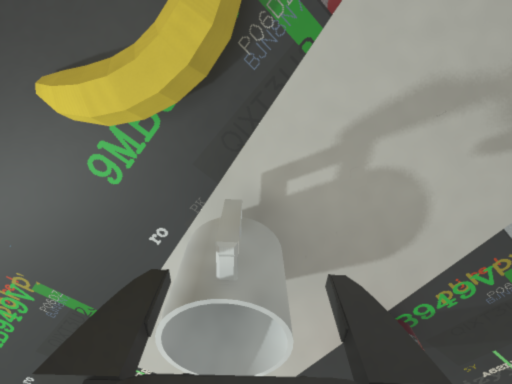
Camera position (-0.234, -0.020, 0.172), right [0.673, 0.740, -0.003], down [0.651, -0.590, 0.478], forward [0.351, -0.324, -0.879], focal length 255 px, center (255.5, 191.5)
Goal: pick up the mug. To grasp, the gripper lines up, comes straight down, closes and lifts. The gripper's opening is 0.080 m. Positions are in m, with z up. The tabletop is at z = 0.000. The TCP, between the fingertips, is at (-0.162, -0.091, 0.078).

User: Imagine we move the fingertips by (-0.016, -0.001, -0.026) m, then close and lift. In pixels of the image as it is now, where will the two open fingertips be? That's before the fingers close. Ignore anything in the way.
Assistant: (160, 227) and (297, 231)

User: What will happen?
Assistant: It's held firmly, and lifts cleanly.
